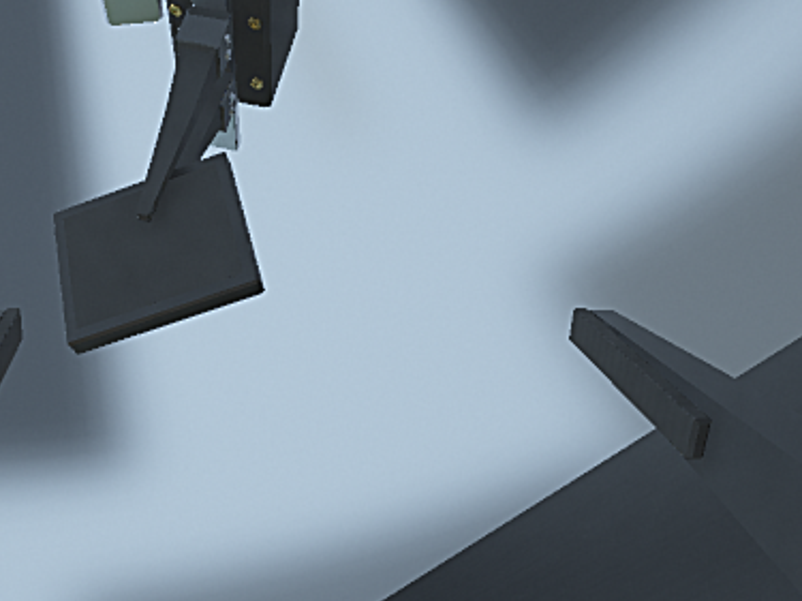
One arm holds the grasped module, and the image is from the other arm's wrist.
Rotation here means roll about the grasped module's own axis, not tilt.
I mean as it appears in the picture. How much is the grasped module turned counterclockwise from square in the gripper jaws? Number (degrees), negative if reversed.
+12.8
